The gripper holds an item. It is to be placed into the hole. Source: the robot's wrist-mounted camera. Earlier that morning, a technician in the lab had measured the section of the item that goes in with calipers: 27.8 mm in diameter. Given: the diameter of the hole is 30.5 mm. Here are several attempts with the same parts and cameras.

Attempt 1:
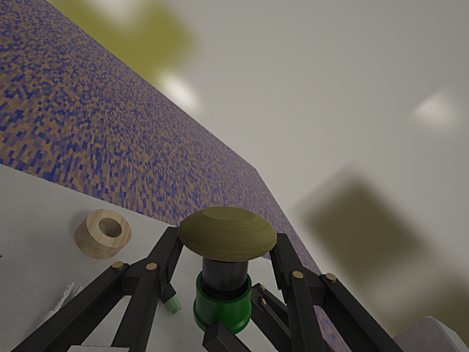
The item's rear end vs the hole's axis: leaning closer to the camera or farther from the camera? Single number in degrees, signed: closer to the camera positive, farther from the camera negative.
0

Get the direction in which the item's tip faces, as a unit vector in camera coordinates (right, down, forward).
[-0.07, 0.96, 0.29]

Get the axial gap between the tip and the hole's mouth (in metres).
0.0046

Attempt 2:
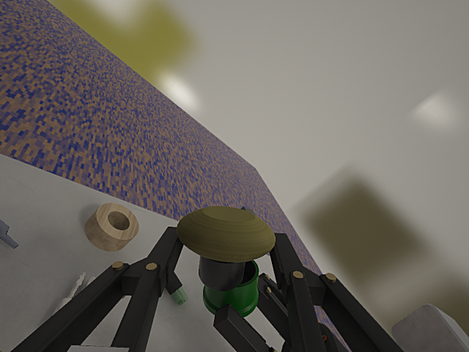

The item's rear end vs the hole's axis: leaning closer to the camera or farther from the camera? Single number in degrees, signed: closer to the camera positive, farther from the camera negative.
0

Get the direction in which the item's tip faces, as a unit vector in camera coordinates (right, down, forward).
[-0.12, 0.95, 0.29]

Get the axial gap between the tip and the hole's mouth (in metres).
0.0009

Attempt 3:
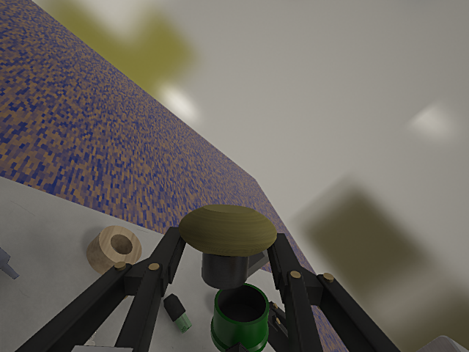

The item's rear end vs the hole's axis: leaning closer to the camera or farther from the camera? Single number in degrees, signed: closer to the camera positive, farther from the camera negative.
-7

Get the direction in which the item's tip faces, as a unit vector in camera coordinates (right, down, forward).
[-0.07, 0.99, 0.12]

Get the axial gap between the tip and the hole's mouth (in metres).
0.0189
